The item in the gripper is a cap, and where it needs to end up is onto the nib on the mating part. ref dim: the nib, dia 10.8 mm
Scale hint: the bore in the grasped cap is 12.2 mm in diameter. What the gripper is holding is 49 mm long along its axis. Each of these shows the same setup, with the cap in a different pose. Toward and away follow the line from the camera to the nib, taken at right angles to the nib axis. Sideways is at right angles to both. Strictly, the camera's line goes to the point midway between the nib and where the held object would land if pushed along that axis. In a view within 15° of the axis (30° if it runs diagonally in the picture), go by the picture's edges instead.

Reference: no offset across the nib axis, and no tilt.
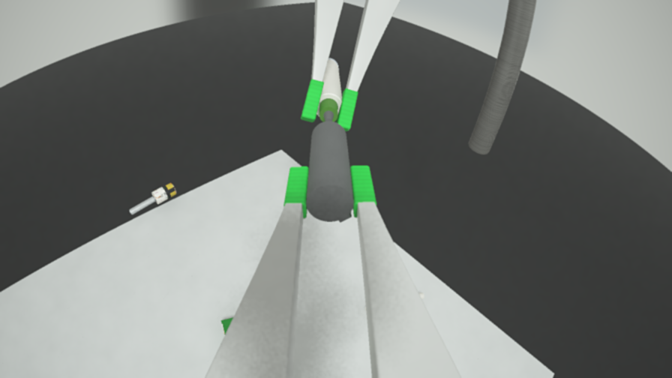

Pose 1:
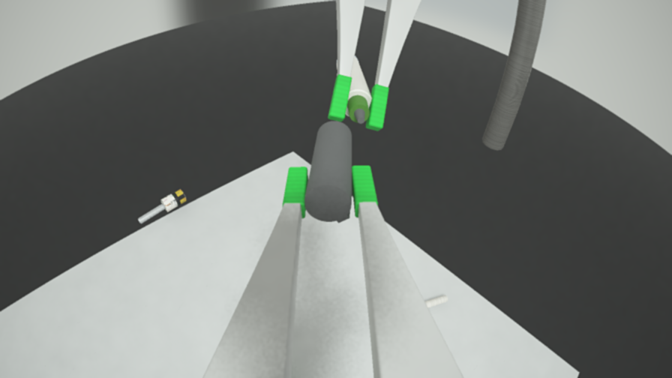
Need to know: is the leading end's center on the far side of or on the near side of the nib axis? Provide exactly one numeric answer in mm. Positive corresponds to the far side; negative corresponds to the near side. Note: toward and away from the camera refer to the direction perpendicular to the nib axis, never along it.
5.2
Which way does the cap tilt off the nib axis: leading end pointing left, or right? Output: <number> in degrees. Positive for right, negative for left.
3.8
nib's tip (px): (361, 120)
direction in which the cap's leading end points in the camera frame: [0.06, -0.60, 0.80]

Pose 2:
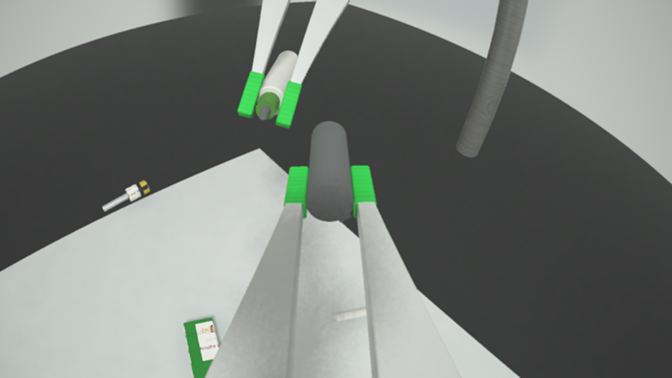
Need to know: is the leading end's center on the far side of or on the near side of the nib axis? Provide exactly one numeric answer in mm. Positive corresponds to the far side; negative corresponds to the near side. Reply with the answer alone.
3.0
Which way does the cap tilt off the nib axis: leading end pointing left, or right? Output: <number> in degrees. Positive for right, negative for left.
0.0
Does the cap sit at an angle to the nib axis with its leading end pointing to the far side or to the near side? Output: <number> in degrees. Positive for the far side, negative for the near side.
0.0
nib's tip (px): (262, 116)
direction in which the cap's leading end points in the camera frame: [-0.01, -0.60, 0.80]

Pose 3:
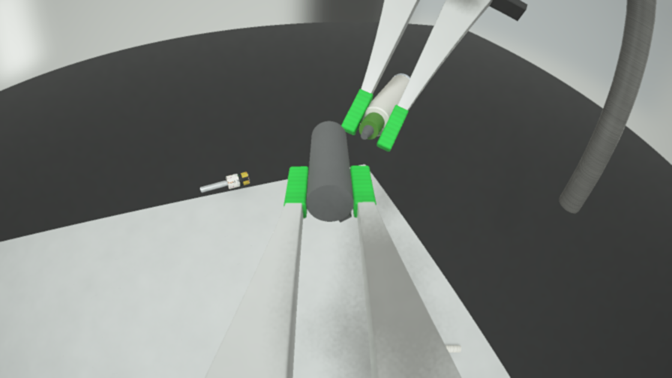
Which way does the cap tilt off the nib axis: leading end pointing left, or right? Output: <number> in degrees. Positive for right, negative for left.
-21.6
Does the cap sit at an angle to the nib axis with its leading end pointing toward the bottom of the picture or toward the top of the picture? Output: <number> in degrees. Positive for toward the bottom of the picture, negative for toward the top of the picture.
-3.1
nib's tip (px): (364, 136)
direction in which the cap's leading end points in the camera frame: [-0.01, -0.60, 0.80]

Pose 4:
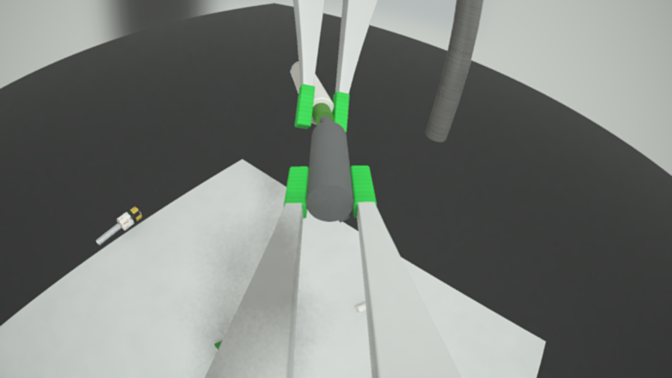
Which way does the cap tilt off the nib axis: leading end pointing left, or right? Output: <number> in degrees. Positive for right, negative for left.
10.4
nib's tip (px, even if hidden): (327, 126)
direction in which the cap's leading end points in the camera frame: [-0.01, -0.60, 0.80]

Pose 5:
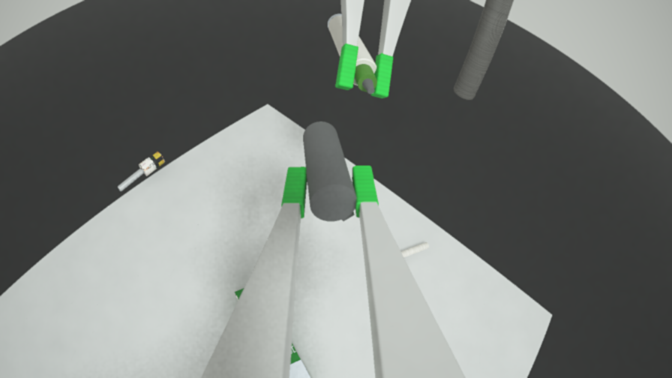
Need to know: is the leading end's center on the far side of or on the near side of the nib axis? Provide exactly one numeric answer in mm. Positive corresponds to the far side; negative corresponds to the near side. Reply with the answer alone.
8.4
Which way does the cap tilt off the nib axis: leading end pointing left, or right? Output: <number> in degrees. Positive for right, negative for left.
-2.7
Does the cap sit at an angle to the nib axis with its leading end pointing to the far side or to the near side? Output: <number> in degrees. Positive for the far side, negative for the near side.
10.1
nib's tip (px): (371, 91)
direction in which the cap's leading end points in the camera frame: [-0.11, -0.59, 0.80]

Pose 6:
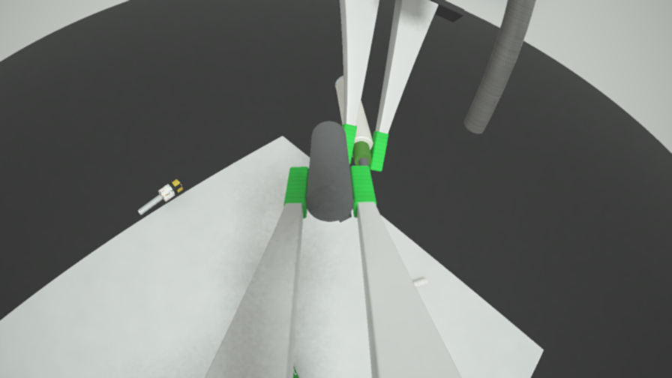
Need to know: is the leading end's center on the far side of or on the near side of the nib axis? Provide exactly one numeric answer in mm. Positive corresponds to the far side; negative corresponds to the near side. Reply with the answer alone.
-31.4
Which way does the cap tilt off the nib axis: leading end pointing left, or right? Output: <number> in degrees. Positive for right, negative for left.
1.5
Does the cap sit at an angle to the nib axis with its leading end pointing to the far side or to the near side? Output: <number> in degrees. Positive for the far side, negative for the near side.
7.9
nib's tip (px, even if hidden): (365, 170)
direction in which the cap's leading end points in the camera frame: [-0.01, -0.60, 0.80]

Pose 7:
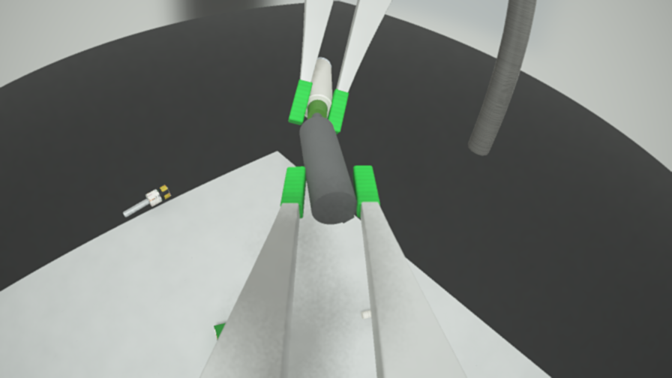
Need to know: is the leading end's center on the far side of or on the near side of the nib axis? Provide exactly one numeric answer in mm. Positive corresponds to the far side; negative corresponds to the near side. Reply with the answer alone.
-0.5
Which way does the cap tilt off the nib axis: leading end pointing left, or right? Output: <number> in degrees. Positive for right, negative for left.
-8.8
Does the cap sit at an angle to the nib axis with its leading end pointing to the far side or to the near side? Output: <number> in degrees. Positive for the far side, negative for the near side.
-5.5
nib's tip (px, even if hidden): (316, 124)
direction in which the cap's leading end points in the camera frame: [-0.15, -0.67, 0.73]
